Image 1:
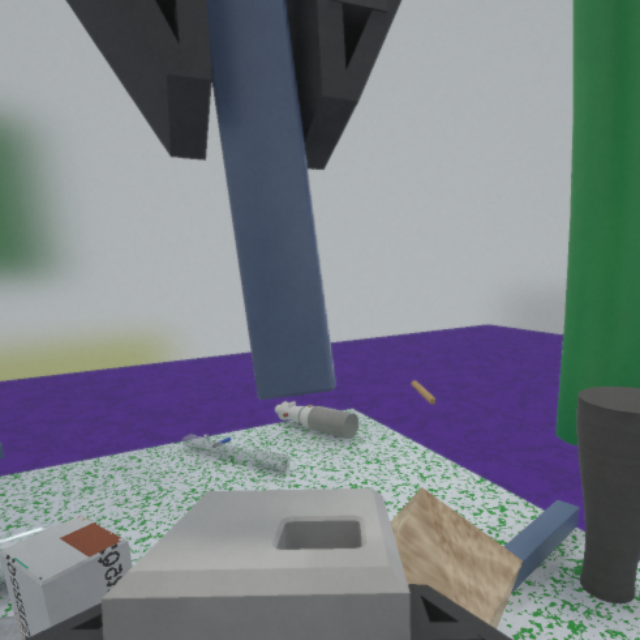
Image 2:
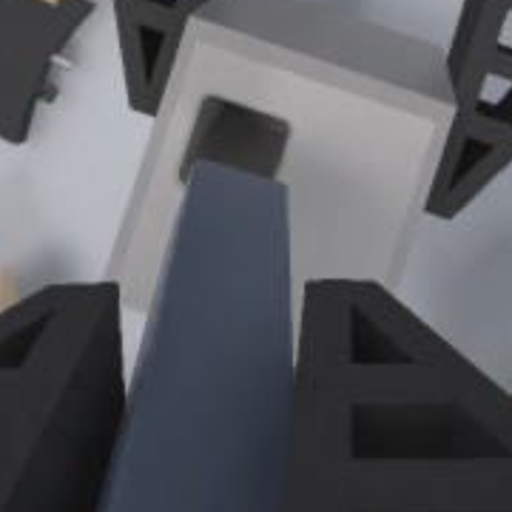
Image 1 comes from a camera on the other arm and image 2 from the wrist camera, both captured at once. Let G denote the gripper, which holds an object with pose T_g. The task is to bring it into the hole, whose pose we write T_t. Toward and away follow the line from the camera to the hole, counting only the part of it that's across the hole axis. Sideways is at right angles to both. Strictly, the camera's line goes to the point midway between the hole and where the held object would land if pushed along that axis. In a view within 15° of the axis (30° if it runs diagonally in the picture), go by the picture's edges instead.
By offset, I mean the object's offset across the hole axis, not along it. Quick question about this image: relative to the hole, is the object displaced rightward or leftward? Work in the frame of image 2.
It's displaced rightward.
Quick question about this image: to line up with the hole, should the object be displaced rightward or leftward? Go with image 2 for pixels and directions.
It should be displaced leftward.
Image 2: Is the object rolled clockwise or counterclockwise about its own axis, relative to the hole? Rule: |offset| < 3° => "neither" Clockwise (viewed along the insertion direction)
neither
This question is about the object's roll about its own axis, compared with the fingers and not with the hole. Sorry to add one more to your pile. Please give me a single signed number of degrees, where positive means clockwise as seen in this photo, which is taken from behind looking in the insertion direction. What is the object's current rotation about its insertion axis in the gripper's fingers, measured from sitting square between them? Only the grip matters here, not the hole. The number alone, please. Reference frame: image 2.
18.9
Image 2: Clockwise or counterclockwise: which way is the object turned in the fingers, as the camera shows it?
clockwise
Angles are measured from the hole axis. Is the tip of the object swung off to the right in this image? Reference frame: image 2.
No.
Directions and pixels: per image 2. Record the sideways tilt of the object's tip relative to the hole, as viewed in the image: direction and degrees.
Left, 6.2°
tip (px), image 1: (299, 392)
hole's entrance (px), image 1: (320, 530)
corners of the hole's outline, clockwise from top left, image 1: (285, 517), (359, 516), (362, 546), (274, 548)
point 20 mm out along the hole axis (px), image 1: (318, 387)
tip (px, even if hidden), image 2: (227, 217)
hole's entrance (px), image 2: (233, 153)
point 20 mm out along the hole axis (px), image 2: (202, 213)
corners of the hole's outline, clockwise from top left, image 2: (204, 93), (292, 124), (263, 214), (174, 182)
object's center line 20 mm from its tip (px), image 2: (215, 310)
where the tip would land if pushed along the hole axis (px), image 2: (254, 158)
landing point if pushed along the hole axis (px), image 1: (302, 532)
